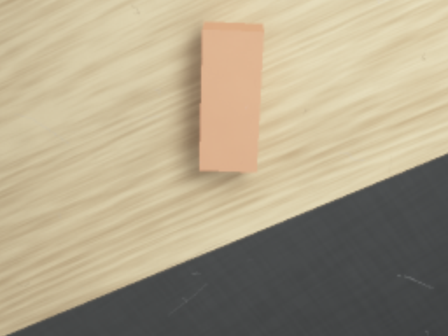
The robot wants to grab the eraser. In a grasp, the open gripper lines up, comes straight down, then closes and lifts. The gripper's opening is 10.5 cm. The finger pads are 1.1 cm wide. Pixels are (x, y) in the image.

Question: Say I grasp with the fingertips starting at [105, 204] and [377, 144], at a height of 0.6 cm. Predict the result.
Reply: A finger catches its edge, and pushes it aside.
